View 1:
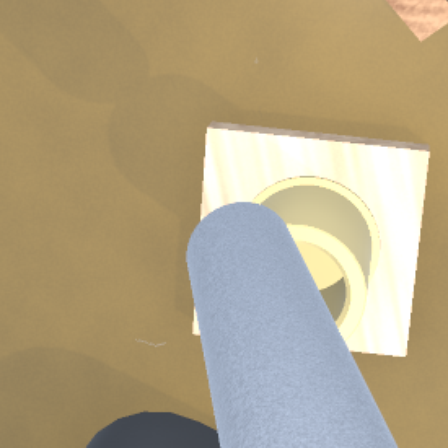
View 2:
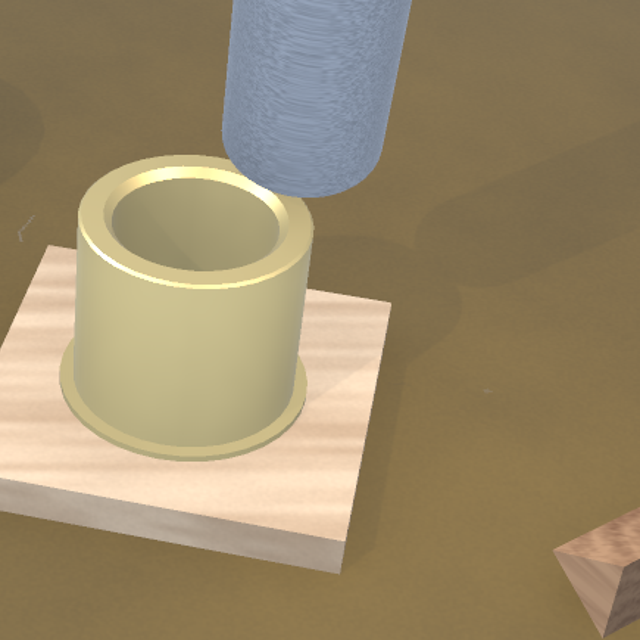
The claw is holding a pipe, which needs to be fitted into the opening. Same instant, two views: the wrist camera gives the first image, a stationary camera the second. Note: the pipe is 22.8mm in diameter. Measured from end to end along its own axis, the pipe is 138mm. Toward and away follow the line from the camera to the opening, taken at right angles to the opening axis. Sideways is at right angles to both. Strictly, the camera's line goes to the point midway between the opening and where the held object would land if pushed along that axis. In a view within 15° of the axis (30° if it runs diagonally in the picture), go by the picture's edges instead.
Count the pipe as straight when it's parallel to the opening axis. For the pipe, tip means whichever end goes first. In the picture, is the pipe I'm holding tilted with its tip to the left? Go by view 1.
Yes

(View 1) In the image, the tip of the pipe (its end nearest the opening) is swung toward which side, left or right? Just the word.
left

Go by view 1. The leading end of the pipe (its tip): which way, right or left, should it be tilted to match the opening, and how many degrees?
Right, 16°

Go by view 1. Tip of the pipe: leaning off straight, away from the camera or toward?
Away

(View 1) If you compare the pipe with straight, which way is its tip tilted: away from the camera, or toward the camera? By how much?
Away from the camera, 7 degrees

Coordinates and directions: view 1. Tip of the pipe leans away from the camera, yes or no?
Yes

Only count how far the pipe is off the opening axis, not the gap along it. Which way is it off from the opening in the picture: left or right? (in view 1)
Left

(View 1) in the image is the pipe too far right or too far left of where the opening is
too far left

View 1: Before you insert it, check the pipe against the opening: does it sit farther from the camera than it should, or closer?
Closer

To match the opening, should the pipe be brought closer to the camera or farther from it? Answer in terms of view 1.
Farther
